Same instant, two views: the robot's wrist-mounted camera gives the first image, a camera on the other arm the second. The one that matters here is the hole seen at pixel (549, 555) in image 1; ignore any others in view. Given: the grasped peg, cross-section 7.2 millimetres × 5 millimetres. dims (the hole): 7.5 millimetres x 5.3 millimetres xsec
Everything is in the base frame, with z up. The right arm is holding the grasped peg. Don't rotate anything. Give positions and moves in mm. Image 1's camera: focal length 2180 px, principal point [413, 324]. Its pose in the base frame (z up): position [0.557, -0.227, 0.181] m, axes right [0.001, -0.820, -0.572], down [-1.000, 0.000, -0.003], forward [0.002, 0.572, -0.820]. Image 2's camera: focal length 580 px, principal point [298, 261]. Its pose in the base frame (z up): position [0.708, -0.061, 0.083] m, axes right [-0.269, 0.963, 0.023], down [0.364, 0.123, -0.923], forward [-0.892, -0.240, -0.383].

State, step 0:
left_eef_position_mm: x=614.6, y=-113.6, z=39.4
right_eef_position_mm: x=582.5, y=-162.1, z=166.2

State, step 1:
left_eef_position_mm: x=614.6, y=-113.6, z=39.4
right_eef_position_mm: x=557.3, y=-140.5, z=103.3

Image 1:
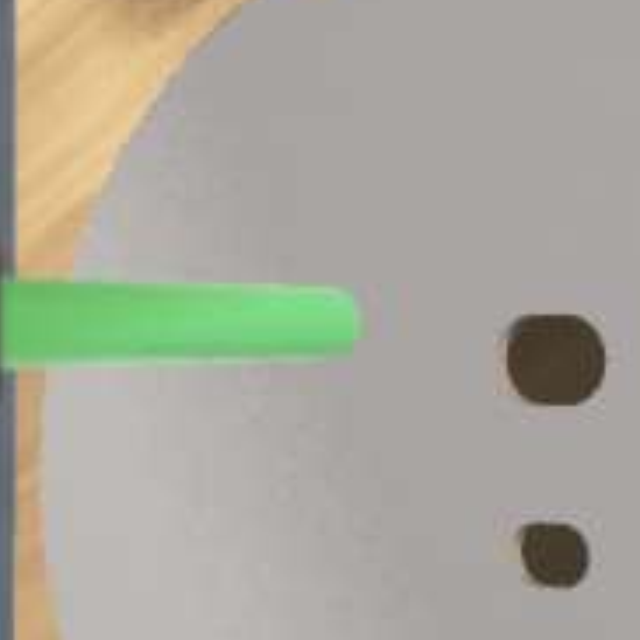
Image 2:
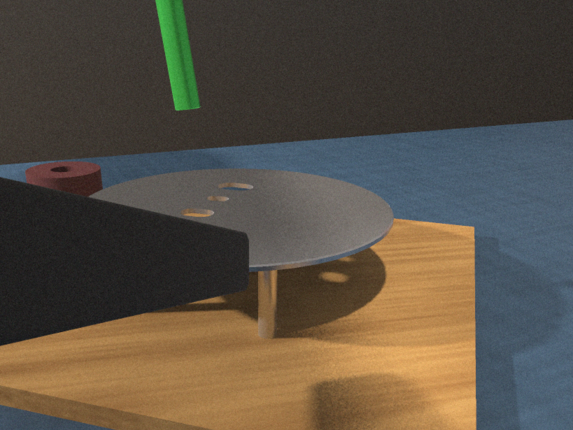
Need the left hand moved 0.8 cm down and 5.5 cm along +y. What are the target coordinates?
x=614.6, y=-58.6, z=31.4
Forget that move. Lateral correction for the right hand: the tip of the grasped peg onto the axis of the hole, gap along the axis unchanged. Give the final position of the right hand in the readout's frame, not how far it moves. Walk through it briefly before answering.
Now at x=557.3, y=-140.5, z=103.3
Move by x=-18.8, y=-0.1, z=0.0
x: 557.3 - 18.8 = 538.5
y: -140.5 - 0.1 = -140.6
z: 103.3 + 0.0 = 103.3
Answer: x=538.5, y=-140.6, z=103.3
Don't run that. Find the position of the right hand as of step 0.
x=582.5, y=-162.1, z=166.2
